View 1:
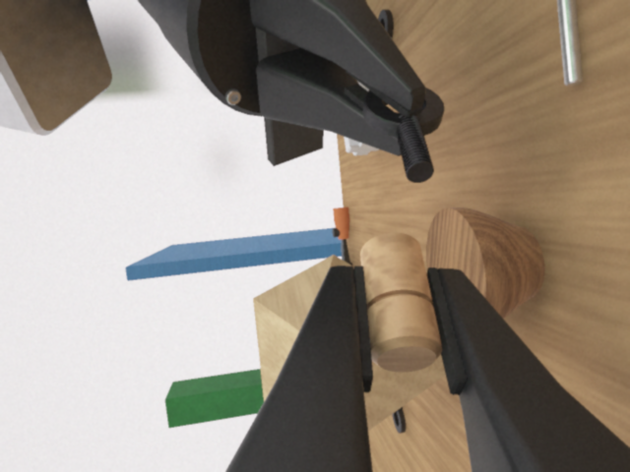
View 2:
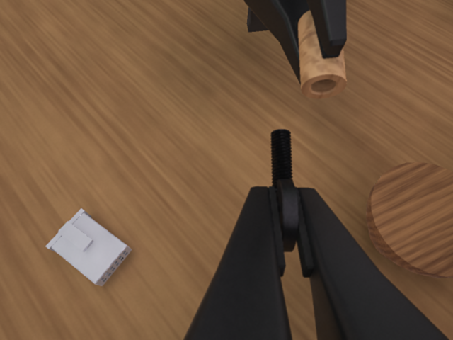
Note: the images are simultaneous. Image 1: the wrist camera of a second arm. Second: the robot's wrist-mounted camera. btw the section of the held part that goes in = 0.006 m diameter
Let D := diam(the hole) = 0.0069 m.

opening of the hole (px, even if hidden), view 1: [390, 252]
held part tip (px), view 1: [420, 173]
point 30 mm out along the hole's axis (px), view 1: [376, 161]
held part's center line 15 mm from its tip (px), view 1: [408, 130]
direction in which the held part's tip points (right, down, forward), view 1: [0.01, 0.75, -0.66]
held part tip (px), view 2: [280, 132]
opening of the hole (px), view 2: [323, 87]
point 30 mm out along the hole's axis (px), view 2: [330, 188]
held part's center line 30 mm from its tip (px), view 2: [284, 236]
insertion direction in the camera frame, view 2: [0.03, -0.96, 0.29]
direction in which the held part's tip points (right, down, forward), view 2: [0.02, -0.95, 0.30]
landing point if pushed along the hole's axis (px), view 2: [279, 97]
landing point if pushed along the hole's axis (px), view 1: [430, 214]

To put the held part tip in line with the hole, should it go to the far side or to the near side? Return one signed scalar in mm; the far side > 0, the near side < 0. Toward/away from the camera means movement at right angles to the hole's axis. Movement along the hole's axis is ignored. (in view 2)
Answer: -2.8

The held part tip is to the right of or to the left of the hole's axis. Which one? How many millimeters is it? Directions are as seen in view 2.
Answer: left, 12.7 mm

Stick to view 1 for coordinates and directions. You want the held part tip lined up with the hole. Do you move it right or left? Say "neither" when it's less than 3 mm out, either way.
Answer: left

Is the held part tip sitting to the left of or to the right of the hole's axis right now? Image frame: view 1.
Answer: right
